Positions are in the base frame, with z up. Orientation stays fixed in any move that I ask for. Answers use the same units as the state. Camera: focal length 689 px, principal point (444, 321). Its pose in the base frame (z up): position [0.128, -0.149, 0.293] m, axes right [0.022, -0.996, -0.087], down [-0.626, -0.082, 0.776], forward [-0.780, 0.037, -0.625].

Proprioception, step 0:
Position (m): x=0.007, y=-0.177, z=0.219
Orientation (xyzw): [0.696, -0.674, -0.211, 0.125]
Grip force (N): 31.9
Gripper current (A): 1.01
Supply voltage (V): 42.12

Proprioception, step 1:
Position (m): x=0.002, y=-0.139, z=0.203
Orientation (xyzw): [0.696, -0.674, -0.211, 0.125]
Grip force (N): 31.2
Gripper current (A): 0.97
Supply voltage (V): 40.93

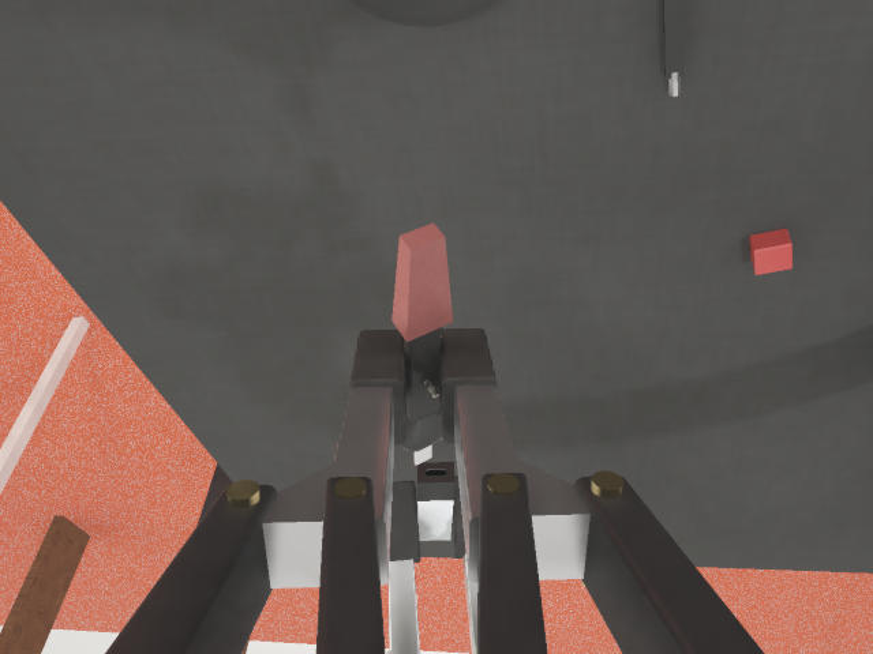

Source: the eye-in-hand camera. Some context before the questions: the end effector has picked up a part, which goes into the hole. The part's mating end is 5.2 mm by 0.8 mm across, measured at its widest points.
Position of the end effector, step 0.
x=0.007, y=-0.177, z=0.219
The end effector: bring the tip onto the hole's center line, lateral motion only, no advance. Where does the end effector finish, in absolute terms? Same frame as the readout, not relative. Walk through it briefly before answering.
Now at x=0.002, y=-0.139, z=0.203
Move by x=0.000, y=-0.003, z=-0.005
x: 0.002 + 0.000 = 0.002
y: -0.139 - 0.003 = -0.142
z: 0.203 - 0.005 = 0.198
Answer: x=0.002, y=-0.142, z=0.198
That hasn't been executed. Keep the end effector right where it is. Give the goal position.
x=0.002, y=-0.139, z=0.203
